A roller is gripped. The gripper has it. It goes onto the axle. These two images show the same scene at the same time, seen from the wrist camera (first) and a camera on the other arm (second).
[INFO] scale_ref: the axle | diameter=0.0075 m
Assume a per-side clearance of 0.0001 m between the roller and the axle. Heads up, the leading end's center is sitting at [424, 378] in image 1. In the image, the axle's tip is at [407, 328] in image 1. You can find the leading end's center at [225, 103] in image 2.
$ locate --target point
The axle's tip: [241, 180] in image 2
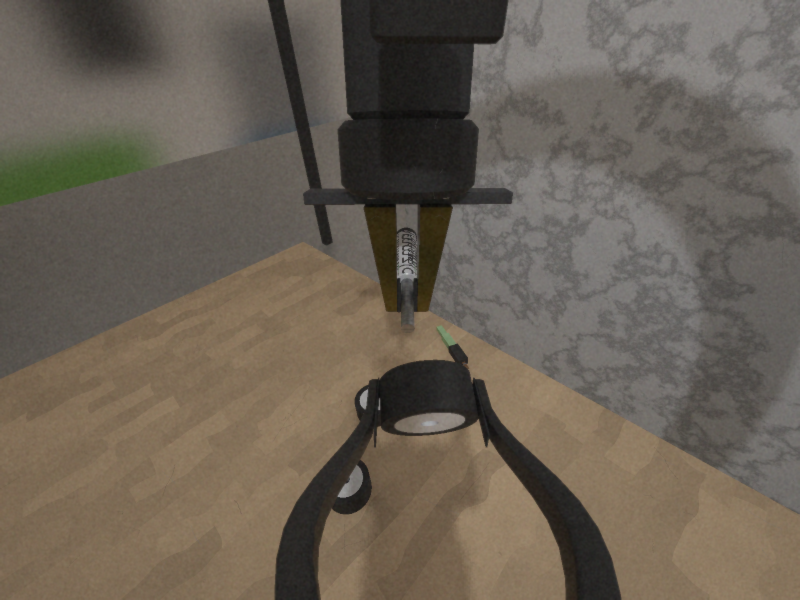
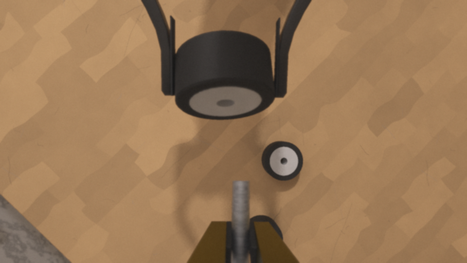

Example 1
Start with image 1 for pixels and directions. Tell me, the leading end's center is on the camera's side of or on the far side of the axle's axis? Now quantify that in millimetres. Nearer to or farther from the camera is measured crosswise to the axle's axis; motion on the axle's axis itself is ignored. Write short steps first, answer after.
Image 1: leading end at [424, 378], axle at [407, 328]
Image 2: leading end at [225, 103], axle at [241, 180]
Let g be the gap along the axis, d the offset away from image 1's camera, and s the offset to the right in image 1
s ≈ 7.3 mm
In image 1 it looks 23.1 mm out along the axis: 0.76 g + 0.64 d - 0.02 s = 23.1
In image 2 it looks 32.3 mm out along the axis: 1.0 g + 0.04 d = 32.3
Solving: g = 32.4 mm, d = -2.1 mm
Answer: 2.1 mm to the camera's side
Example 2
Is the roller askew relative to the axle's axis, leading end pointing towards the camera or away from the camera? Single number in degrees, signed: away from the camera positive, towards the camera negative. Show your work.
If it were straight, the roller would be seen about 58° from end-on
It's seen about 69° from end-on
Its back end leans 69 - 58 = 11° away from the camera, so its leading end points towards the camera
Answer: -11
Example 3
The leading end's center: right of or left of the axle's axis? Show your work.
Leading end at [424, 378], axle at [407, 328]
Gap along the axis ≈ 32.5 mm
Pushed straight on, it lands at [421, 325]
Its miss has a component of 13.8 px right
Scale that way ≈ 1.88 px/mm
Offset = 13.8 / 1.88 = 7.3 mm
Answer: Right
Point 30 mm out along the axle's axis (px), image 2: [242, 110]
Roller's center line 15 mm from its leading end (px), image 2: [223, 71]
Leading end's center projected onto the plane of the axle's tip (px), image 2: [223, 180]
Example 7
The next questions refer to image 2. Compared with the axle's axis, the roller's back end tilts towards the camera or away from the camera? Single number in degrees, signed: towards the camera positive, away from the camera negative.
-11
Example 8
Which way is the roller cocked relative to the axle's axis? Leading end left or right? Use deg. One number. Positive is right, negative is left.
4
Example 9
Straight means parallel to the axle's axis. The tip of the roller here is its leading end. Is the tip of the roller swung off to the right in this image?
Yes.
